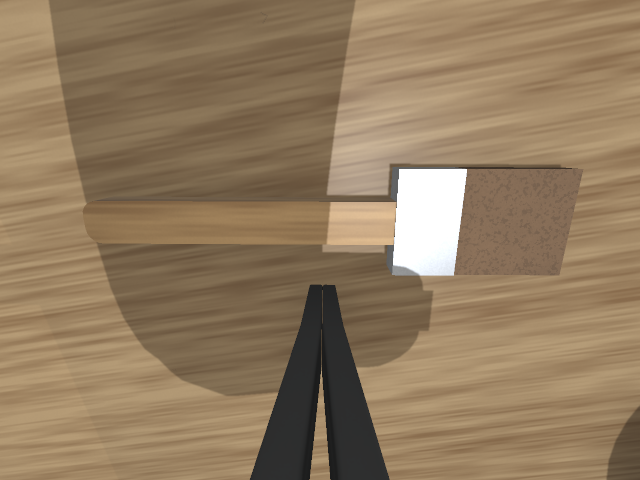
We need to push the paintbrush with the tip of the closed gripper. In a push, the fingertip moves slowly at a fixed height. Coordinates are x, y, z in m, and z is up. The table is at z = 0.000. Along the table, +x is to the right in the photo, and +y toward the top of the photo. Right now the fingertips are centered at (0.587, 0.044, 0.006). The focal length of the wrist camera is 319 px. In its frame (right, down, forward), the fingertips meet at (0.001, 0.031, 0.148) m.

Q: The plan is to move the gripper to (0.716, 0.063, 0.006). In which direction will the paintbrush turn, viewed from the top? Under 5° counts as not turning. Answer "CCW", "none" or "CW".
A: none

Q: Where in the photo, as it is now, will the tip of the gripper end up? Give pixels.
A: (615, 269)
